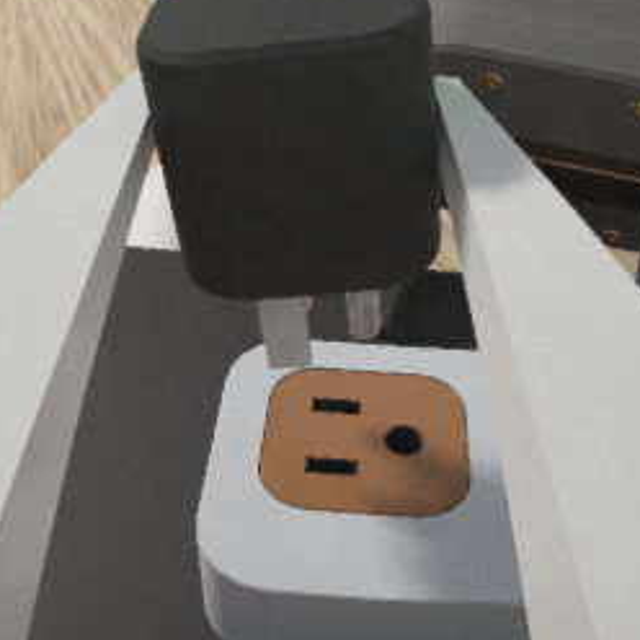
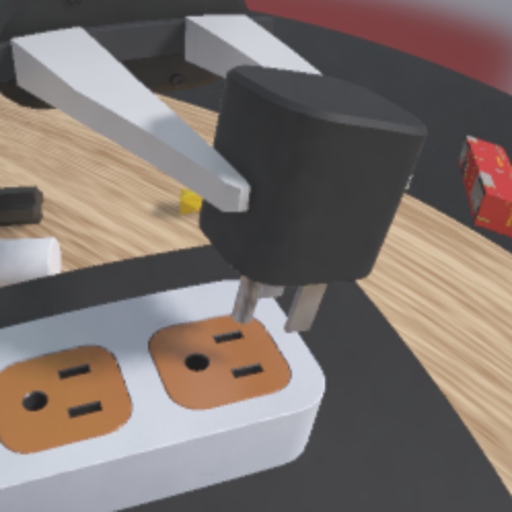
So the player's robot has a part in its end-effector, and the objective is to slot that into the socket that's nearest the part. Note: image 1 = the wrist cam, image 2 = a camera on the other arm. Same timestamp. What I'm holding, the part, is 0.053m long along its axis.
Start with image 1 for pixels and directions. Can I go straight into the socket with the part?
Not yet. Tilt the part's upper end 8 degrees to the right, pivoting on its lower end. Twist it 4 degrees clockwise, as seen from its upper end. Move the part 7.7 mm to the right and 5.4 mm toward the viewer. Then slide it straight in.
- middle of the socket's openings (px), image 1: (366, 437)
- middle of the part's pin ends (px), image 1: (326, 334)
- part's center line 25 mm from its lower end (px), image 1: (307, 196)
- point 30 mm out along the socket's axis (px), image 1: (383, 294)
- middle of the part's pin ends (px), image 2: (263, 315)
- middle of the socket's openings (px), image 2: (218, 357)
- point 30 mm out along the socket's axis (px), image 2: (227, 259)
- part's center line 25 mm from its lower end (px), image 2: (293, 221)
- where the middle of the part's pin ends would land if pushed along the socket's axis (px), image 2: (255, 366)
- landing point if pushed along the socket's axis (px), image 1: (321, 408)
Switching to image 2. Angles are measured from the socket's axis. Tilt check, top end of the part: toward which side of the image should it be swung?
Left
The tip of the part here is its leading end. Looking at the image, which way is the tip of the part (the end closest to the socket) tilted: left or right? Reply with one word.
left
